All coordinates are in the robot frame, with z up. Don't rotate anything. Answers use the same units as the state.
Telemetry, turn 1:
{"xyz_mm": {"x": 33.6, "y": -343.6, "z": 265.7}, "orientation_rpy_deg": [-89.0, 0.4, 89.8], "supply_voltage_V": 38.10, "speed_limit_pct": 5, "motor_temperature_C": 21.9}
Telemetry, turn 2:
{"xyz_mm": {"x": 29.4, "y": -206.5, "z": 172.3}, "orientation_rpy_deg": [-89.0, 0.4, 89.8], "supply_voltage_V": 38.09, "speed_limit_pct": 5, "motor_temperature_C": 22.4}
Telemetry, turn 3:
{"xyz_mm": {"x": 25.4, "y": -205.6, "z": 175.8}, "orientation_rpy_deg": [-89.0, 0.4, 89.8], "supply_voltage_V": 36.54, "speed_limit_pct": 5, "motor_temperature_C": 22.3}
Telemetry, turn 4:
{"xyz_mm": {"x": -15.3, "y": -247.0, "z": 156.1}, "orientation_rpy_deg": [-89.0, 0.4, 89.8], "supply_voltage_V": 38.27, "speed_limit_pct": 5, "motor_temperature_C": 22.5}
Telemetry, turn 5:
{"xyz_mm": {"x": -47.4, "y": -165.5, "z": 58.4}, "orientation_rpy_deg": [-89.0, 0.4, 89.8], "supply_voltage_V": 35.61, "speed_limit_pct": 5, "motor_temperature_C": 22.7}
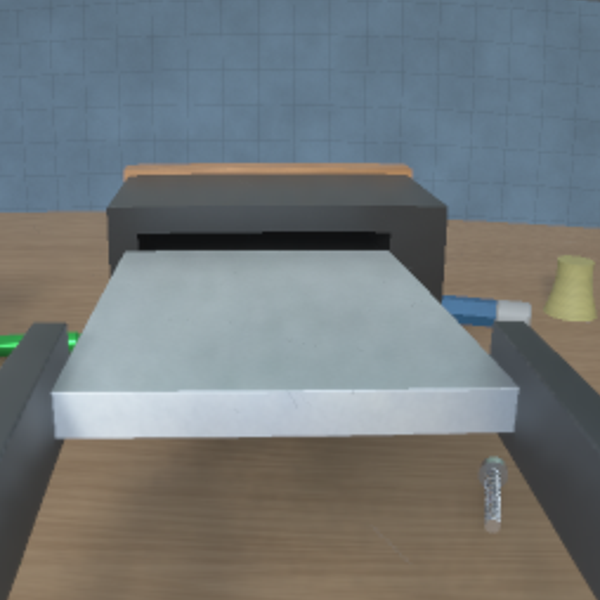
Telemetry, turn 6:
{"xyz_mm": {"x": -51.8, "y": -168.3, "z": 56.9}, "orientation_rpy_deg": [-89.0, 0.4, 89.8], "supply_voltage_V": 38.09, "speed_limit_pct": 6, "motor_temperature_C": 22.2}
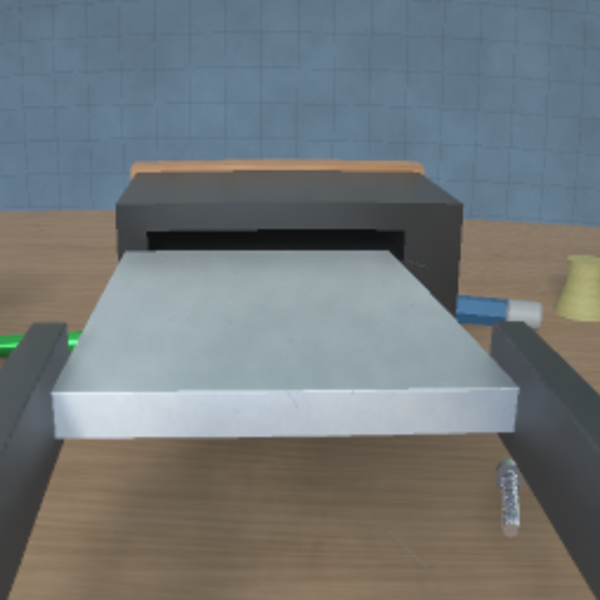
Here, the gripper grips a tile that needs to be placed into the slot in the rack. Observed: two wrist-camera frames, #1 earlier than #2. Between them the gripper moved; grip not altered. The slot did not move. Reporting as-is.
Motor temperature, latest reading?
22.2 C
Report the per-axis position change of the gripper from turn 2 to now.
{"x": -81.2, "y": 38.2, "z": -115.4}
